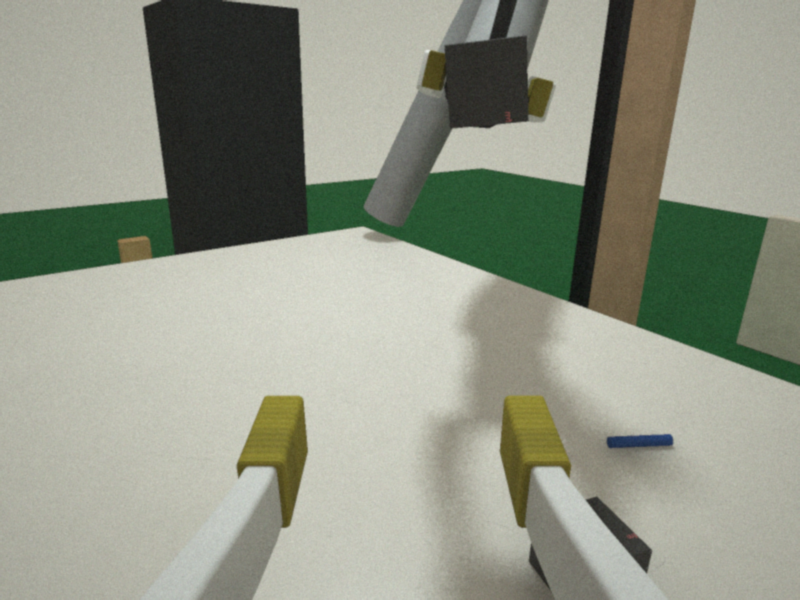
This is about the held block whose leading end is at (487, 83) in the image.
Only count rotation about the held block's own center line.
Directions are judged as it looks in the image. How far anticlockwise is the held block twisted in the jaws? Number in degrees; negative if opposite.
19

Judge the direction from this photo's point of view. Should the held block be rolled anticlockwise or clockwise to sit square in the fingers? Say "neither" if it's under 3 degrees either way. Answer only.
Clockwise

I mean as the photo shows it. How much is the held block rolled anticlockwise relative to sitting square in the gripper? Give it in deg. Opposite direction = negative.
19

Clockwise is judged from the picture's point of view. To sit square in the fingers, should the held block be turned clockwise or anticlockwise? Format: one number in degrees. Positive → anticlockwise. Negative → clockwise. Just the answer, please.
-19
